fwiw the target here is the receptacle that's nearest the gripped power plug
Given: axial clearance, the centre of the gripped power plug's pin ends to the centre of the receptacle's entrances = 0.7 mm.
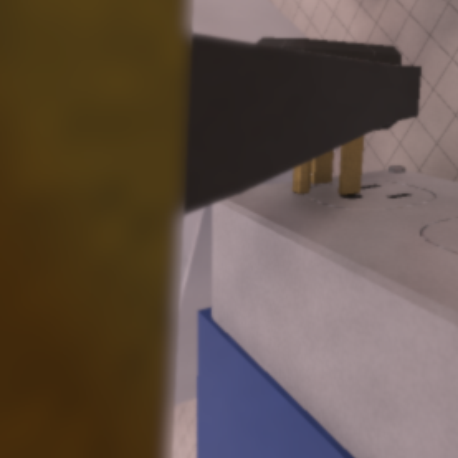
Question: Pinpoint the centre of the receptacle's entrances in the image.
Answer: x=369, y=193
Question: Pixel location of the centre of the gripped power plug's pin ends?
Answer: x=319, y=190
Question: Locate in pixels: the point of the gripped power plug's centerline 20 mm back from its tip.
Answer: x=324, y=115
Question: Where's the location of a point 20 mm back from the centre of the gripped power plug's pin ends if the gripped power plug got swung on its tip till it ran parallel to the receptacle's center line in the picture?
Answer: x=320, y=115
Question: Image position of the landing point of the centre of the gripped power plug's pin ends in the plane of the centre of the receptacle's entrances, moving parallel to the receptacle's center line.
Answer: x=319, y=192
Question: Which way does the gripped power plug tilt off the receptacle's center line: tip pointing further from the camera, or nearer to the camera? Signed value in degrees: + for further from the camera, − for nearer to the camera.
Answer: 1
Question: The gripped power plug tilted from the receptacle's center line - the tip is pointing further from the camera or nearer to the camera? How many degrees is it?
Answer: 1° further
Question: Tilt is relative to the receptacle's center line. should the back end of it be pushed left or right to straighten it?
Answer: left
